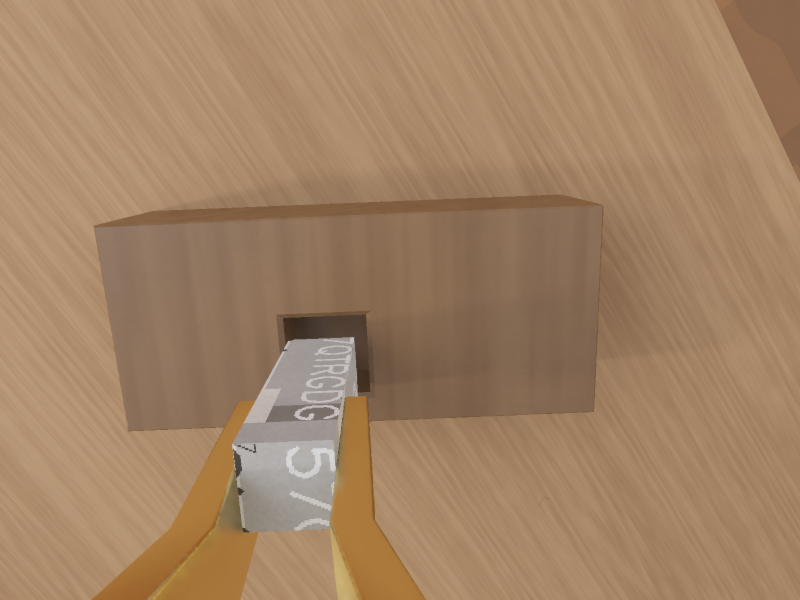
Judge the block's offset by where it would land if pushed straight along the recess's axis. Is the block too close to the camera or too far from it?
Too far

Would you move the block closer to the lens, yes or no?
Yes
